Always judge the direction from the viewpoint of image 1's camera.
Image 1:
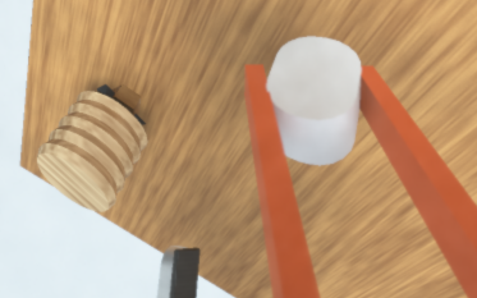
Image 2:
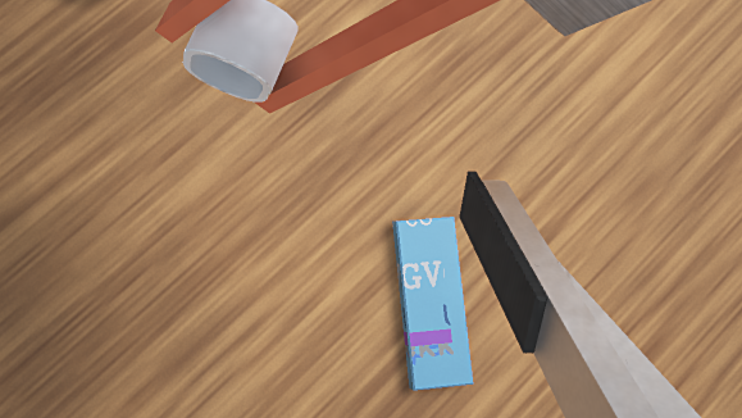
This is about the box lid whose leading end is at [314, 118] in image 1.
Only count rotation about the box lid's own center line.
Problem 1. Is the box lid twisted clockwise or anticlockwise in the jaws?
Clockwise

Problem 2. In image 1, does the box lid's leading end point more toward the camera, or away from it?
Away
